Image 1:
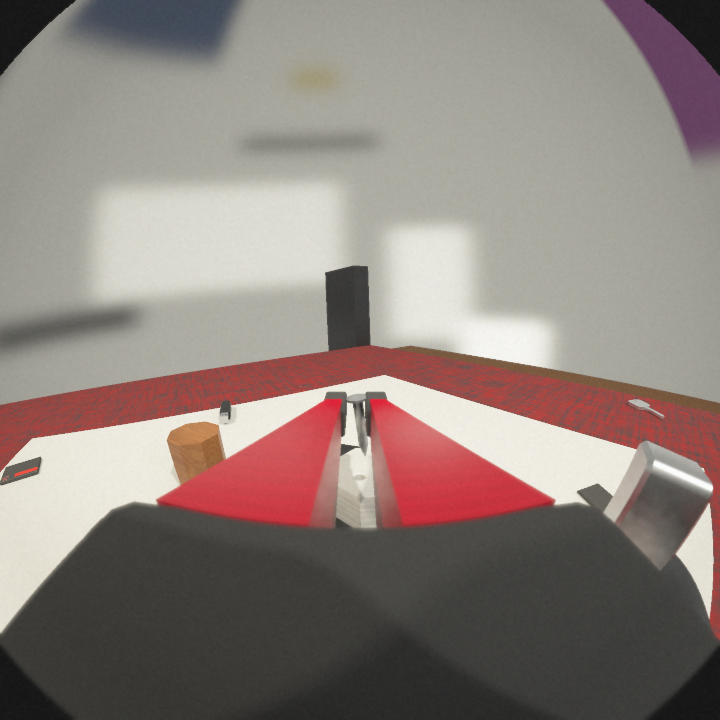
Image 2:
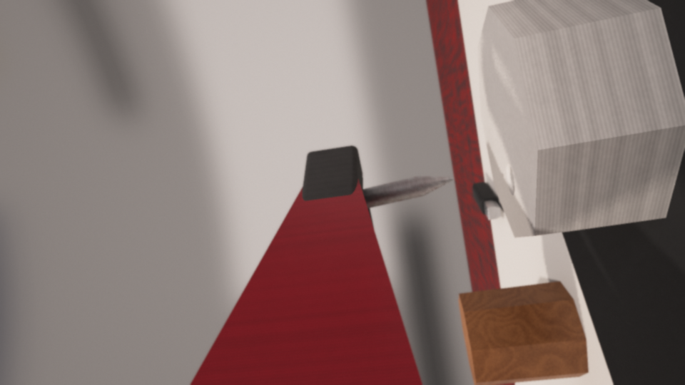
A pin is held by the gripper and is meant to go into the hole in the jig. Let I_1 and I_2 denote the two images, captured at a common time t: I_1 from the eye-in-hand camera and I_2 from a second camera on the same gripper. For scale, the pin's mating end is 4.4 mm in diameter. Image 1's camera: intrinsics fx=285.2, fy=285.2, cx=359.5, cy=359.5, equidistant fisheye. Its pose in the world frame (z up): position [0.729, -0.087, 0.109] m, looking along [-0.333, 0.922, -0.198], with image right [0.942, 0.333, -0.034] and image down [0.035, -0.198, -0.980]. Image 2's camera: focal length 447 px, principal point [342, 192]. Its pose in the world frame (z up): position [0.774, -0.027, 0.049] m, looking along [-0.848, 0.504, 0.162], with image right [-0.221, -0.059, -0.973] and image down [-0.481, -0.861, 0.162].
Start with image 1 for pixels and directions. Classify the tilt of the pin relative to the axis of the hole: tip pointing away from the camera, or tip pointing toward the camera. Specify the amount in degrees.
0.6° toward

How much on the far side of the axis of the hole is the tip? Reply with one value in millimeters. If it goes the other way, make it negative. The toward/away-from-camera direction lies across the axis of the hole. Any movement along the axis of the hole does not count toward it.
-0.5

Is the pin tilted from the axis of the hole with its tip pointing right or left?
right
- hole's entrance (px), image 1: [359, 476]
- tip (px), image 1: [365, 456]
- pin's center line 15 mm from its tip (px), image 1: [361, 427]
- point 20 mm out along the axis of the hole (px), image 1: [357, 440]
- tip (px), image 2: [452, 178]
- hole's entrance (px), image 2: [510, 179]
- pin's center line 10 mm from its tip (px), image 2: [406, 189]
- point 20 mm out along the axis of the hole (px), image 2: [415, 194]
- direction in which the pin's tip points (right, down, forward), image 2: [0.95, -0.22, -0.23]
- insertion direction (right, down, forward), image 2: [0.97, -0.16, -0.16]
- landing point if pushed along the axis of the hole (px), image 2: [510, 169]
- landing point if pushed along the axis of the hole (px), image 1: [365, 476]

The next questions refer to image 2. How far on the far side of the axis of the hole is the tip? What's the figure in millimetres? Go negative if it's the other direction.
-2.4

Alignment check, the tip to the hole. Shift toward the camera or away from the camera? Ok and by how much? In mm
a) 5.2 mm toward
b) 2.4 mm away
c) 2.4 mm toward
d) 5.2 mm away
b

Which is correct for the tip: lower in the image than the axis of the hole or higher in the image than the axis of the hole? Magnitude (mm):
2.0 mm higher

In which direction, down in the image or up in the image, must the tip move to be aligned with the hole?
down
